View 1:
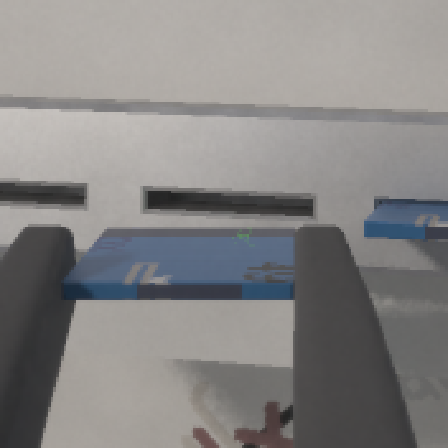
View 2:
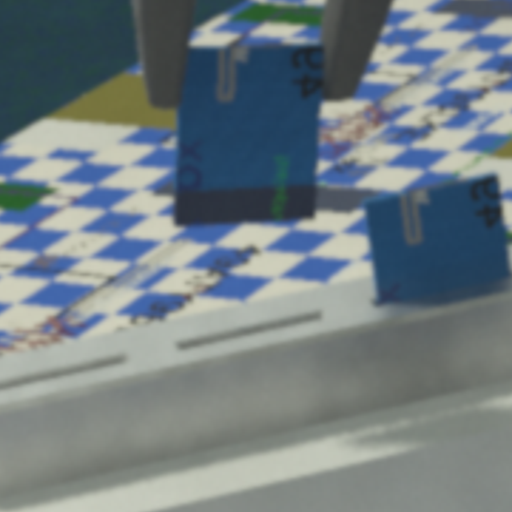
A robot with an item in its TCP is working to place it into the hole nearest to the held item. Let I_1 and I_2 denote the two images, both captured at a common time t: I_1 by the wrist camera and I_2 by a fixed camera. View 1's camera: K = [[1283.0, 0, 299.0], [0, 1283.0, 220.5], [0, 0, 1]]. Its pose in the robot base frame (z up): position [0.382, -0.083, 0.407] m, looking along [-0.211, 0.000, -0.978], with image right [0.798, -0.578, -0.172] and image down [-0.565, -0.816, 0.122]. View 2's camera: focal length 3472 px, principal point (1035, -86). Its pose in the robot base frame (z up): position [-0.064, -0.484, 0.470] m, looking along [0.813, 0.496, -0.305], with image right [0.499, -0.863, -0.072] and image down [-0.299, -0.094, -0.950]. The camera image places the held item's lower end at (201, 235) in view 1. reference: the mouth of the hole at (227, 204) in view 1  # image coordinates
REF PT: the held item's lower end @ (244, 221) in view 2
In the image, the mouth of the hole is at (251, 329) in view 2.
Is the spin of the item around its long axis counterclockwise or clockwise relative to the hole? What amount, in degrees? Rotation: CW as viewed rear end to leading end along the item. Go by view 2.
counterclockwise, 1°

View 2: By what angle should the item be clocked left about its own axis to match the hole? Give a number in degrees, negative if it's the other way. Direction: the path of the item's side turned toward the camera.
+1

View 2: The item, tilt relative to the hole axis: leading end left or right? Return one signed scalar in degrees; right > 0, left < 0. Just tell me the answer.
-10

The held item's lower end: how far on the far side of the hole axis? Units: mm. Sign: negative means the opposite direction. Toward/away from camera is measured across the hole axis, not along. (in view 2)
-2

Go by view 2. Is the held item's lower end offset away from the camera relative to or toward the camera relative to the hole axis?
toward
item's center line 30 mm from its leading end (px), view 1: (179, 287)
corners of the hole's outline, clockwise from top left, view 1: (145, 190), (312, 198), (311, 217), (145, 209)
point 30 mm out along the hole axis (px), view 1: (171, 231)
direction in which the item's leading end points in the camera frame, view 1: [0.00, -0.17, 0.99]
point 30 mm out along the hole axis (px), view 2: (226, 169)
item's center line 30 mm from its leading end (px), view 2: (251, 56)
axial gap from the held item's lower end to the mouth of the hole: 21 mm
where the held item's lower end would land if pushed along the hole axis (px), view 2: (260, 331)
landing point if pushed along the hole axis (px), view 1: (236, 216)
